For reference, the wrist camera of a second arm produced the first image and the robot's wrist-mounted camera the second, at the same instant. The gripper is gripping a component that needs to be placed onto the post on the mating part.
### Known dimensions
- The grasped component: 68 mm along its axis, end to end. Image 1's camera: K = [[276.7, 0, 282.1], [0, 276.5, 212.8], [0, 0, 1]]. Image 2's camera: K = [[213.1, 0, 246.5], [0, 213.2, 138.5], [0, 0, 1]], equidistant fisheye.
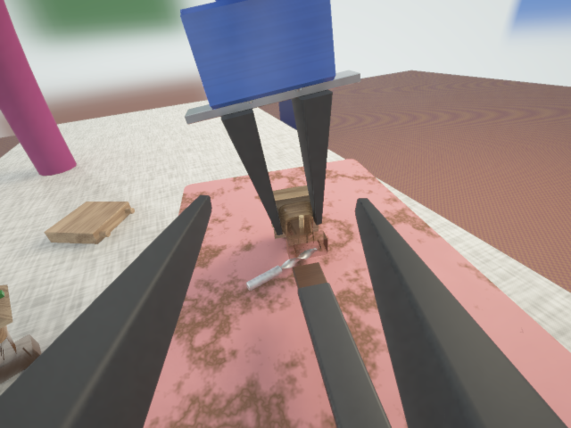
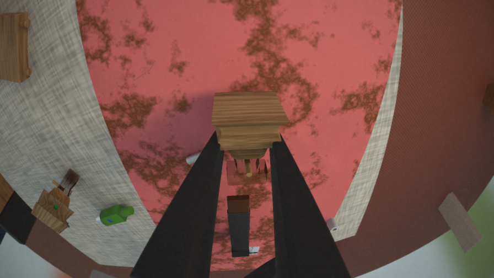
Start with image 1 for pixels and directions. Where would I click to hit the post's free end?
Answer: (305, 267)
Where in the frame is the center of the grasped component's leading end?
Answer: (308, 250)
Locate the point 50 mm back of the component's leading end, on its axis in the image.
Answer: (295, 216)
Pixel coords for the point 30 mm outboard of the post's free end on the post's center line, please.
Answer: (296, 242)
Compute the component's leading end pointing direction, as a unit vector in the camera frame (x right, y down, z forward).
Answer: [0.18, 0.54, -0.82]
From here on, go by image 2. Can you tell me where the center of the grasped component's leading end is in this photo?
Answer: (246, 177)
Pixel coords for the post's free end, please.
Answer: (238, 197)
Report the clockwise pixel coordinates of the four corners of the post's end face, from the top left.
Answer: (226, 195), (249, 194), (249, 199), (226, 200)
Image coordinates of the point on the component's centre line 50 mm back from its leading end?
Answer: (247, 128)
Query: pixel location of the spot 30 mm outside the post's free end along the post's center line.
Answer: (237, 174)
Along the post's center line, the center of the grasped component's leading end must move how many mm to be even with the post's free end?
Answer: 22 mm
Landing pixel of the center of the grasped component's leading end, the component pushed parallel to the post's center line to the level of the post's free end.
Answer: (246, 193)
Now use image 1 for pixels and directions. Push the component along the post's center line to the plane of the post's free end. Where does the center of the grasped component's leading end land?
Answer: (316, 269)
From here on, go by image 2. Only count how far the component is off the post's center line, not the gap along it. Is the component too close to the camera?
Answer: No.
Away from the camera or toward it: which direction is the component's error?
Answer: Away from the camera.
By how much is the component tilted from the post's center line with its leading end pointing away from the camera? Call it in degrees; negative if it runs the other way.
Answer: 1
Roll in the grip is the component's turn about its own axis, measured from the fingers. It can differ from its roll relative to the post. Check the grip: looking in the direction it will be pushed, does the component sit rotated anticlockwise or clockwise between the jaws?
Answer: It sits rotated anticlockwise between the jaws.
